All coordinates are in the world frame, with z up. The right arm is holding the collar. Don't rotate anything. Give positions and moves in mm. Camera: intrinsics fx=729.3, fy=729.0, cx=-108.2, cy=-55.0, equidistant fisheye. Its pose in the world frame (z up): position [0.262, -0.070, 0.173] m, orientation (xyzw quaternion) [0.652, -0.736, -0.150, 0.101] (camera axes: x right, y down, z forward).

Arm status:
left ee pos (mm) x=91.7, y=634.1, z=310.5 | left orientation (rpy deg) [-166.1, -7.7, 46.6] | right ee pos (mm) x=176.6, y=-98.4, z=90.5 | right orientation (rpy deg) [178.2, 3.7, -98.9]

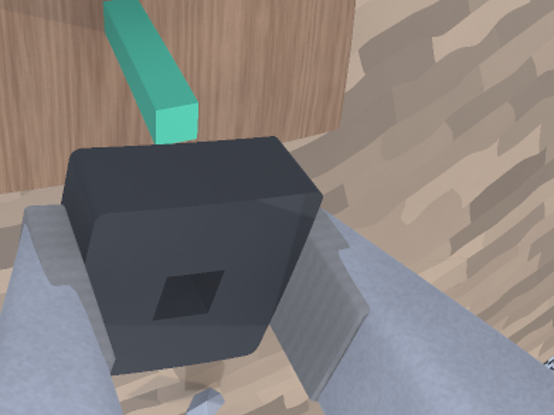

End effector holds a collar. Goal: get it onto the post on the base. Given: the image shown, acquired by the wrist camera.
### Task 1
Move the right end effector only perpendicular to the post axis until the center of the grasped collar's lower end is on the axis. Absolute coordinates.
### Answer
x=175.0, y=-110.4, z=90.5
